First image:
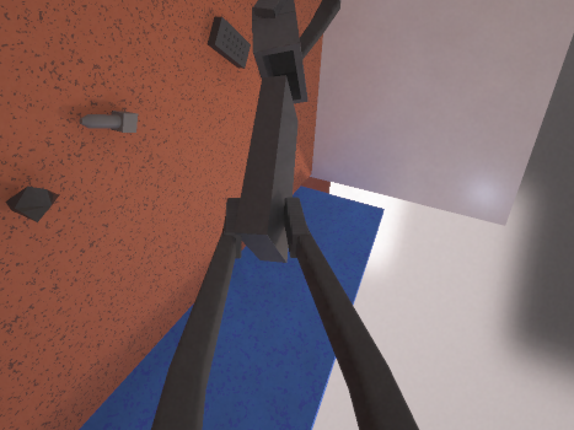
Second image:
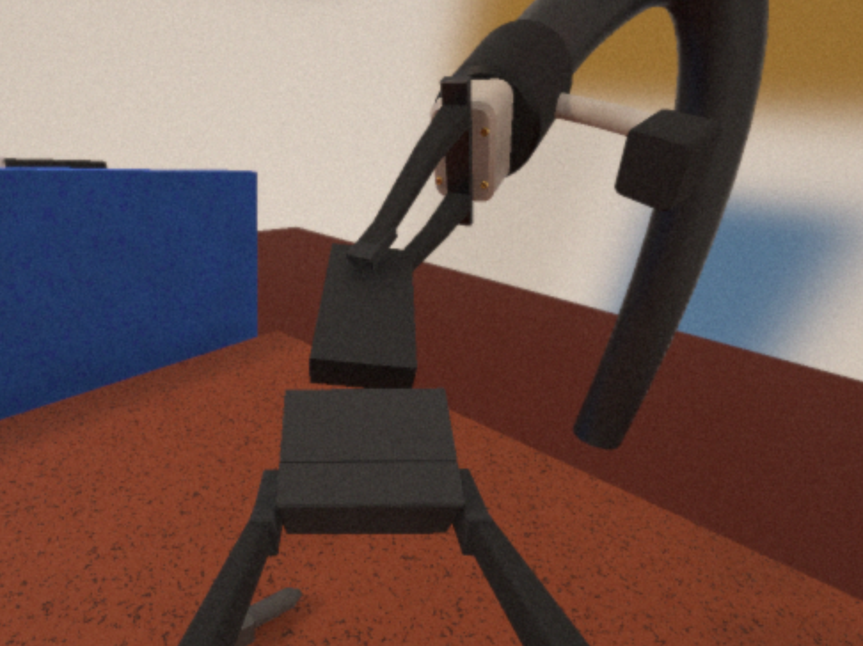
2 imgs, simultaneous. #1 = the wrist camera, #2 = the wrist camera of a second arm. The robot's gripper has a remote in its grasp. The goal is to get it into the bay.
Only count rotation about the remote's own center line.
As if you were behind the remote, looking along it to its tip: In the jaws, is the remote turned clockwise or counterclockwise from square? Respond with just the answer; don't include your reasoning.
counterclockwise

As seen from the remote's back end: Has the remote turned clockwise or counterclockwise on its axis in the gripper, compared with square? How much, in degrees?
17° counterclockwise

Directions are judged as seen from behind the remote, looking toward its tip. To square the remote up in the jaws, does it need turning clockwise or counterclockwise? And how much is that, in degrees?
17° clockwise
